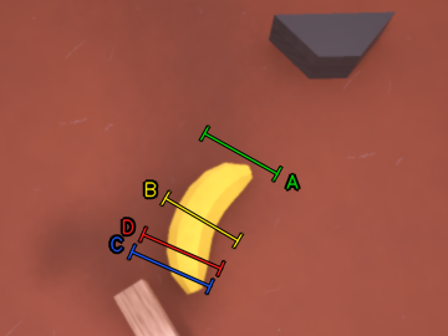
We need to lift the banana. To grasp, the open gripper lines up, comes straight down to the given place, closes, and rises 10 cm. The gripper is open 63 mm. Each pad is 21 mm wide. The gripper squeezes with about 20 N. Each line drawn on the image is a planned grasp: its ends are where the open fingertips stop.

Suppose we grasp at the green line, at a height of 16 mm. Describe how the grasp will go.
It slips out as the fingers close.
